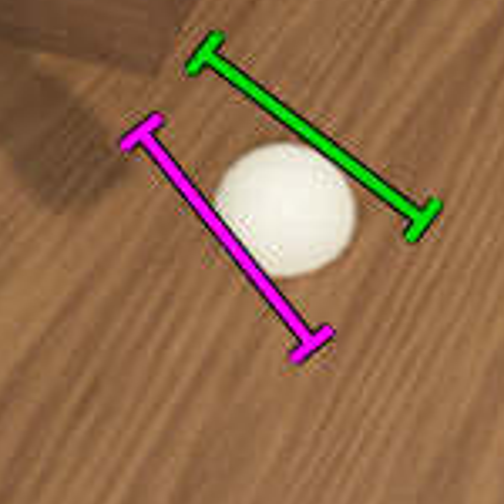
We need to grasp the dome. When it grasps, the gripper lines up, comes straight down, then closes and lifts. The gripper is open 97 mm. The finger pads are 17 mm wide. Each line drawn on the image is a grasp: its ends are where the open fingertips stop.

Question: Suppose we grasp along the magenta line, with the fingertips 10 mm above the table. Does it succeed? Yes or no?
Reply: No
